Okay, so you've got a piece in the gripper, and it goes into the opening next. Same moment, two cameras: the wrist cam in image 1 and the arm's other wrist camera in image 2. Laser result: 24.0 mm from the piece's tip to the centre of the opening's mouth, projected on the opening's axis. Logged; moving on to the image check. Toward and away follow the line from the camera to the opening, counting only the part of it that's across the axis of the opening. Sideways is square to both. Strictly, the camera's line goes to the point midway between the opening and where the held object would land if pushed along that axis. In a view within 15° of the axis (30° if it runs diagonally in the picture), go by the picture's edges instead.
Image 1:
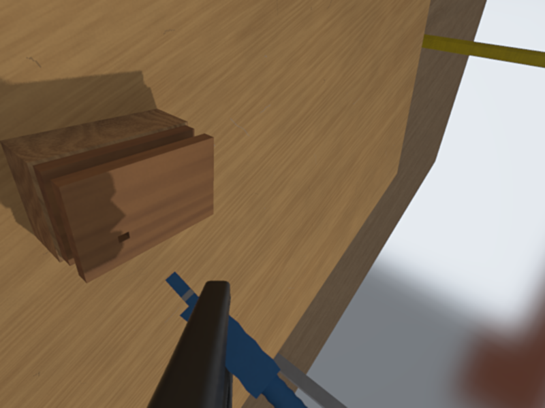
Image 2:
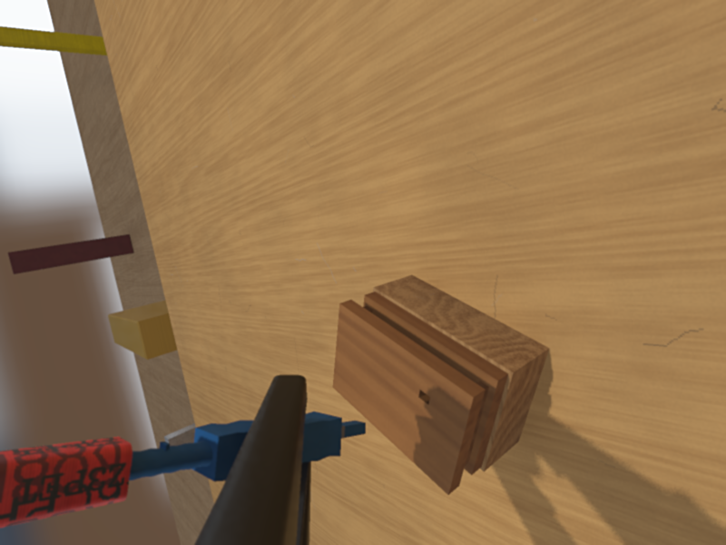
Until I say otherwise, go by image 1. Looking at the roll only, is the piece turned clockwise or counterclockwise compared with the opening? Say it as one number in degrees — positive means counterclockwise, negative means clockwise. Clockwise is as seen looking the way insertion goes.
27
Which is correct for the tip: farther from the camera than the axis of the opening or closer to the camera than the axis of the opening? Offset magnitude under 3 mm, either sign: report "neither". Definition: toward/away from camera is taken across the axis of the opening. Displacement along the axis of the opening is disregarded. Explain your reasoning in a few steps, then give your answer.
Image 1: tip at (170,276), opening at (124,237)
Image 2: tip at (360,427), opening at (424,397)
Let g be the gap along the axis, d the offset away from image 1's camera, and s the offset downward in image 1
s ≈ 0.2 mm
In image 1 it looks 18.3 mm out along the axis: 0.7 g + 0.71 d = 18.3
In image 2 it looks 17.9 mm out along the axis: 0.78 g - 0.29 d - 0.56 s = 17.9
Solving: g = 23.9 mm, d = 2.2 mm
Final answer: neither
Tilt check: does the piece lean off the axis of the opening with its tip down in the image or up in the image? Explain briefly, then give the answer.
Tip at (170,276)
30 mm back along its center line: (238,350)
If it were straight, that would be at (242,334)
The difference has a component of 15.4 px down in the image
At about 3.92 px/mm, that's 15.4 / 3.92 = 3.9 mm
Its back end leans asin(3.9 / 30) = 7° that way, so its tip points up in the image
Final answer: up
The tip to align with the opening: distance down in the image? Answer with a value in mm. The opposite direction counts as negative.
-0.2
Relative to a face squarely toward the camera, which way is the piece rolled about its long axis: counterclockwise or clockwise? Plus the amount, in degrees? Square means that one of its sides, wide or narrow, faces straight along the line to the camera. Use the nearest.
Can't tell exactly from this view: probably between 7° clockwise and 22° counterclockwise. A closer look or another angle would help.
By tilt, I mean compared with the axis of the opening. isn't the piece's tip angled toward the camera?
yes
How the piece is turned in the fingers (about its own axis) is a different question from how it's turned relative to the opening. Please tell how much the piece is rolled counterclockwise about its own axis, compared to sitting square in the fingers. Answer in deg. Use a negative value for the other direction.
28
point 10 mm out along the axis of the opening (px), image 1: (141,251)
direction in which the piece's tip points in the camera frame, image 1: [-0.72, -0.65, 0.24]
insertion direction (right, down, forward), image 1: [-0.78, -0.39, 0.49]
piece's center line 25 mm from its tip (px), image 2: (278,440)
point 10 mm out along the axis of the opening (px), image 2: (400,411)
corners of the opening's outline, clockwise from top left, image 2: (419,389), (430,397), (428,405), (418,397)
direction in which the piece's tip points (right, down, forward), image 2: [0.70, 0.15, 0.69]
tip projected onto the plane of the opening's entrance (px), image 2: (423,390)
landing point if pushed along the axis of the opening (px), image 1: (126,240)
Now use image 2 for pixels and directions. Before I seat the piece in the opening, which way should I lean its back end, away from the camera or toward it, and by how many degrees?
Away from the camera, by 16 degrees.
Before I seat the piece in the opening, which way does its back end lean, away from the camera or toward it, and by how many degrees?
Toward the camera, by 16 degrees.
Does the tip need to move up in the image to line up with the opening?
no
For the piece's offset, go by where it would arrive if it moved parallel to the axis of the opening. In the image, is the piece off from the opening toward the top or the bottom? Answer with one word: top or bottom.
top
